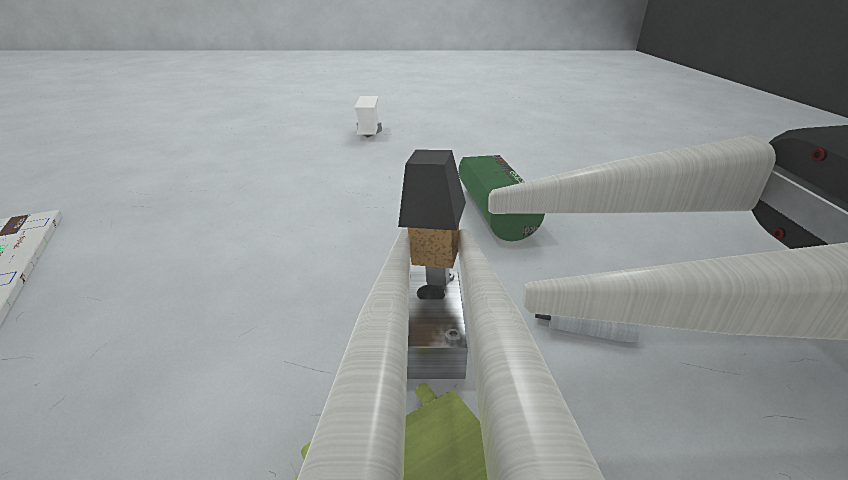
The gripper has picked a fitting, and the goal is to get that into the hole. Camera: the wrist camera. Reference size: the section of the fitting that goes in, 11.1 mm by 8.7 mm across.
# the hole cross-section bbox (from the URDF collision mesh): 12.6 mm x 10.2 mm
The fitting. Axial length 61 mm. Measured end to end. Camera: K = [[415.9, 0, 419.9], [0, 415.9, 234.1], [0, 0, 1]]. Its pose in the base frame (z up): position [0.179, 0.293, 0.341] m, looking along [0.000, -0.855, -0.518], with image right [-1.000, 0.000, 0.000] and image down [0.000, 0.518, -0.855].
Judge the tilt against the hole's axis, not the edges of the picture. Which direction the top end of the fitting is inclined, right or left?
It is inclined to the left.
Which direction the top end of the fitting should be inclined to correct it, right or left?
It should be inclined to the right.
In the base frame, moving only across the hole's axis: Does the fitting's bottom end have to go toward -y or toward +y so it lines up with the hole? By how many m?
+y, 0.0057 m
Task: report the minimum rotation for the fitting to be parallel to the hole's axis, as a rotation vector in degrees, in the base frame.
[0, -4, 0]
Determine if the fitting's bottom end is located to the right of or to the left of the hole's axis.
right
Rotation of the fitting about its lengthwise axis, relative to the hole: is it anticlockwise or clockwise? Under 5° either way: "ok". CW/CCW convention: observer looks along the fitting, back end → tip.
clockwise
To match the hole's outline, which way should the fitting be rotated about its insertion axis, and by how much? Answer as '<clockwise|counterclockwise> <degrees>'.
counterclockwise 14
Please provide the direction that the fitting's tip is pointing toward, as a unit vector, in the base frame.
[-0.08, 0.00, -1.00]
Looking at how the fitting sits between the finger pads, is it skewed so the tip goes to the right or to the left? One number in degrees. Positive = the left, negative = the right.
-4
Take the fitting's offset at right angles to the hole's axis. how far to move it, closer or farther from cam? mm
closer, 5.9 mm
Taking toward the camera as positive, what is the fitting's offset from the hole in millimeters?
-5.9 mm
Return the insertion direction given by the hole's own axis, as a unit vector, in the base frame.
[0.00, 0.00, -1.00]
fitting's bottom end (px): [438, 281]
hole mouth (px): [431, 293]
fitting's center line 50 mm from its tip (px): [431, 183]
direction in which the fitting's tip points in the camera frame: [0.08, 0.85, 0.52]
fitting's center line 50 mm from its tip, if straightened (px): [440, 182]
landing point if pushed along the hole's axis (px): [437, 285]
